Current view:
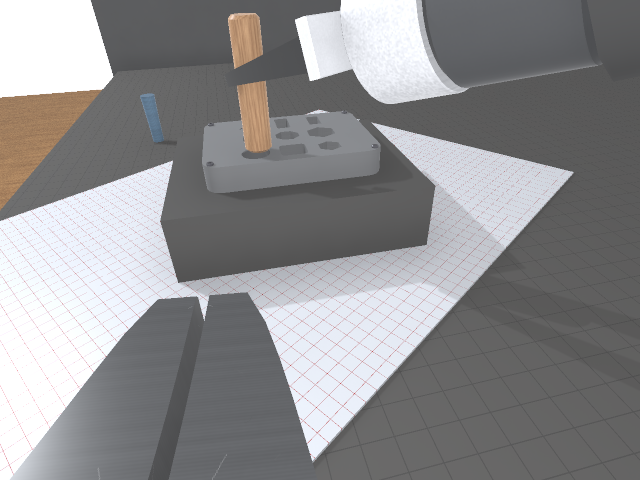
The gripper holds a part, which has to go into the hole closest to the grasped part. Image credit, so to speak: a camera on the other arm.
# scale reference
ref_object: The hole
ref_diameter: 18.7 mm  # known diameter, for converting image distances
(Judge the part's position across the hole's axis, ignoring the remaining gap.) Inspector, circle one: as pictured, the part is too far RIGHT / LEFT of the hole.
Right
